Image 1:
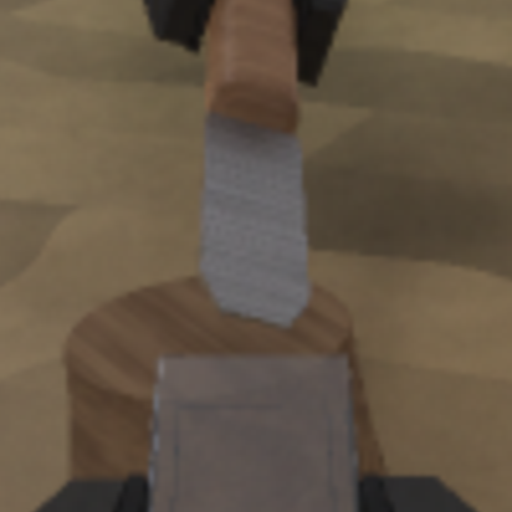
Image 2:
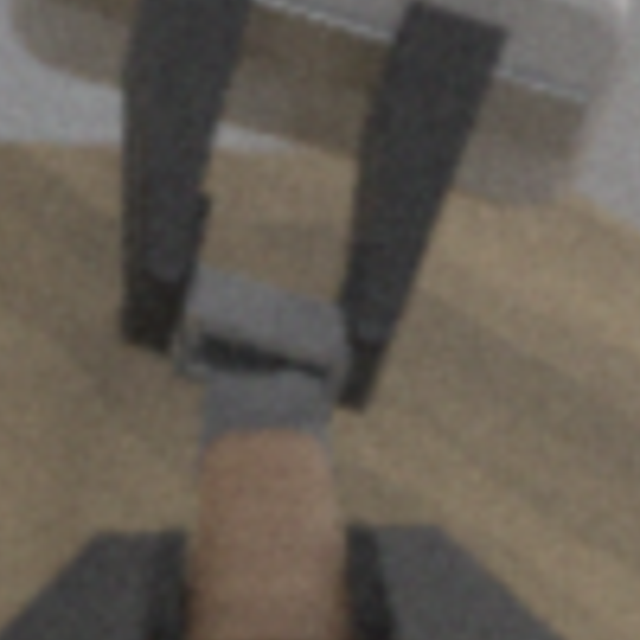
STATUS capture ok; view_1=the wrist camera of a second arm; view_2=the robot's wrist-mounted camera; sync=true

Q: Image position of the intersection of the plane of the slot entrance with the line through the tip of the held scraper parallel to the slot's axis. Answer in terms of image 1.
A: [254, 375]
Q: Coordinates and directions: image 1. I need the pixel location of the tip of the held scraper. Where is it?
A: [253, 319]
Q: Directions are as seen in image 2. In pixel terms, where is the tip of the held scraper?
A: [262, 376]
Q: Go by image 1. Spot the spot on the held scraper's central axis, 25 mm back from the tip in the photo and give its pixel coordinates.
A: [252, 225]
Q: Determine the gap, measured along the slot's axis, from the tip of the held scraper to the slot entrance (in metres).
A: 0.0133 m
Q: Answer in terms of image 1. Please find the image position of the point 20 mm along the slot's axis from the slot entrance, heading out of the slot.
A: [252, 306]
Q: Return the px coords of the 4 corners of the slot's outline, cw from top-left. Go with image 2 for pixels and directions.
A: [202, 334], [327, 370], [317, 401], [193, 364]
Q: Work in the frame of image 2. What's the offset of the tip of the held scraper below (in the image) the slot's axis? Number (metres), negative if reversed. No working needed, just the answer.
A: -0.0019
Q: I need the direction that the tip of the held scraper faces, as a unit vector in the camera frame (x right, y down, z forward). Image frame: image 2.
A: [0.00, -0.32, 0.95]
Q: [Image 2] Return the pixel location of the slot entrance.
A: [260, 367]
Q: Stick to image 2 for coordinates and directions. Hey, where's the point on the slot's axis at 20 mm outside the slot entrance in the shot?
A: [260, 401]
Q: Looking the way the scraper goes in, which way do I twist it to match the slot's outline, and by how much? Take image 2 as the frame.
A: Clockwise, 18.3°
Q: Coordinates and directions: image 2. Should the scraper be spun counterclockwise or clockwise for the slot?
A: Clockwise
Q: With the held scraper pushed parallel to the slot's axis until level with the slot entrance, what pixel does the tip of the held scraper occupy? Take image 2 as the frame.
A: [262, 354]
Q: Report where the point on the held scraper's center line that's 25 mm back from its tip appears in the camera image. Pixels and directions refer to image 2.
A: [263, 418]
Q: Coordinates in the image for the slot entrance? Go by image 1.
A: [252, 388]
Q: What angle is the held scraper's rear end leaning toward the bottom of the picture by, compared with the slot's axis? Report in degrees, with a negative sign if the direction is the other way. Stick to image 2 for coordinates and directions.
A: -1.0
